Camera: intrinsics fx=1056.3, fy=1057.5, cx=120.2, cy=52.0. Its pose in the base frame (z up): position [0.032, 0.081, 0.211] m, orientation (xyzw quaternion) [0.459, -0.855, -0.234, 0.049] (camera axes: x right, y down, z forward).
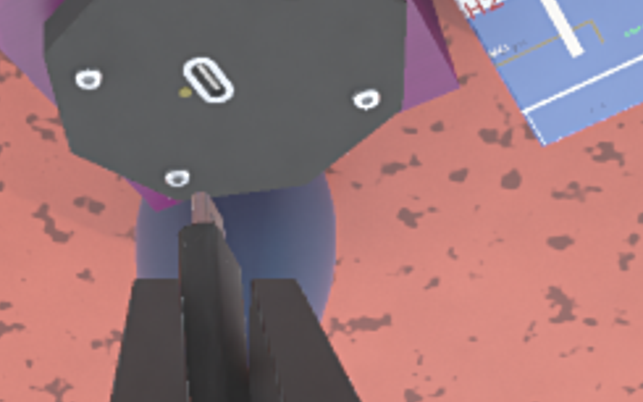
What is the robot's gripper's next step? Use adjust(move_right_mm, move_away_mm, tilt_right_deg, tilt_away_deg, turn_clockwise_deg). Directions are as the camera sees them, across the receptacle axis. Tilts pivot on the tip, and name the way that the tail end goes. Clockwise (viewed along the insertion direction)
adjust(2.7, 2.2, 3, 0, -9)
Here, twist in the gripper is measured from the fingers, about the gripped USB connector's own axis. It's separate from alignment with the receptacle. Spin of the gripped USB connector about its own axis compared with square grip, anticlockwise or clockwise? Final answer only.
Anticlockwise
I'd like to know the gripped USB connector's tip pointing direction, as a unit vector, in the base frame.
[0.30, -0.08, -0.95]
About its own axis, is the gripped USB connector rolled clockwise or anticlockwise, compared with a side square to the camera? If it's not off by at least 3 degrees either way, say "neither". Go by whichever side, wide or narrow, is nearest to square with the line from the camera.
Anticlockwise
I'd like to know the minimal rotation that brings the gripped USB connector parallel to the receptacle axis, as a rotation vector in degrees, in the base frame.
[3, -2, 1]
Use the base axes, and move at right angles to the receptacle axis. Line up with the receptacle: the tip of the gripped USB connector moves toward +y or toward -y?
-y
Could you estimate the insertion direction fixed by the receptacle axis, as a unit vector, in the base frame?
[0.32, -0.03, -0.95]
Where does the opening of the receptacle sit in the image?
[208, 80]
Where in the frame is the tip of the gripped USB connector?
[207, 208]
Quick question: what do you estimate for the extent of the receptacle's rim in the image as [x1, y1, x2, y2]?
[190, 62, 226, 97]
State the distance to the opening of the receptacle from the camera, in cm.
17.1 cm
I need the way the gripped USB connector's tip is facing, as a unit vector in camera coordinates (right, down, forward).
[0.02, -0.69, 0.73]
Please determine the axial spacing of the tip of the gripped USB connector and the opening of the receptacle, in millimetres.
27 mm
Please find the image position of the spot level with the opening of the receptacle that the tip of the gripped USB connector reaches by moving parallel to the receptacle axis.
[190, 73]
